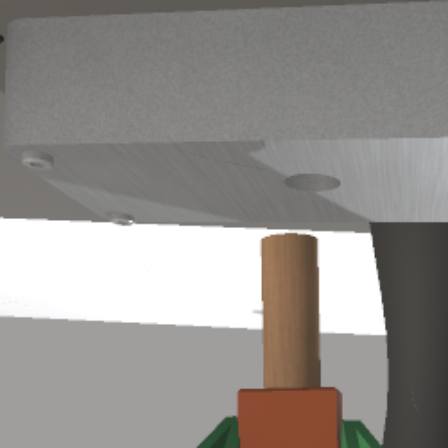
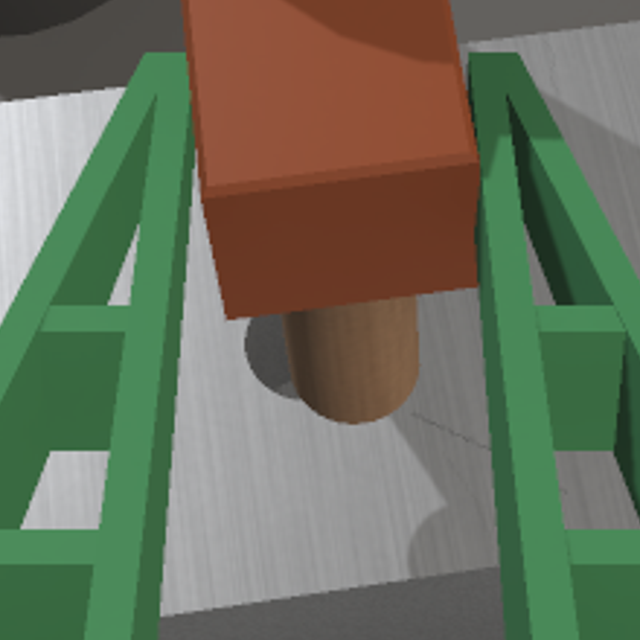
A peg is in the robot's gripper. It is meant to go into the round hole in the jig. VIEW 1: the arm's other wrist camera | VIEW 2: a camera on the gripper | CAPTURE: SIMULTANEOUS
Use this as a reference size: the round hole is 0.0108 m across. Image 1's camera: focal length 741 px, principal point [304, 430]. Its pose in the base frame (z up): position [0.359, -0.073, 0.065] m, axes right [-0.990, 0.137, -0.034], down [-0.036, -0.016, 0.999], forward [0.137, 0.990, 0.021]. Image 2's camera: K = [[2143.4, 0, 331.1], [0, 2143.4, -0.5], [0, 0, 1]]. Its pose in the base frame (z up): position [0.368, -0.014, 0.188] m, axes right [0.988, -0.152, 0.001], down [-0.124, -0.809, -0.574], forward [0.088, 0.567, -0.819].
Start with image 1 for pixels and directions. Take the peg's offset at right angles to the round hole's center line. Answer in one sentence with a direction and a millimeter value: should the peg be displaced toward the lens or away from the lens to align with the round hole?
It should be displaced 8.1 mm away from the lens.
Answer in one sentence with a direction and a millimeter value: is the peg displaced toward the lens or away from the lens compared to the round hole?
It is displaced 8.1 mm toward the lens.
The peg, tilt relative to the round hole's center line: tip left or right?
left
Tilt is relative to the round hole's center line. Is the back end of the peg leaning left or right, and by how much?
Right, 3°
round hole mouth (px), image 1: [312, 182]
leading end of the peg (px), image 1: [289, 240]
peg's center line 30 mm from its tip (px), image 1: [292, 408]
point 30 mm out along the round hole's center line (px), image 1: [306, 341]
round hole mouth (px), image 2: [307, 342]
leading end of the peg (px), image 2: [354, 363]
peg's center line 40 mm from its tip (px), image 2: [326, 93]
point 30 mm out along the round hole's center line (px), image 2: [304, 162]
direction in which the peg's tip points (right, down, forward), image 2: [0.05, 0.57, 0.82]
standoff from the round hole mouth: 12.9 mm
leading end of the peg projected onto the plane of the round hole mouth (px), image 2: [353, 430]
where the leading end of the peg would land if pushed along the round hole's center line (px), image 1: [291, 167]
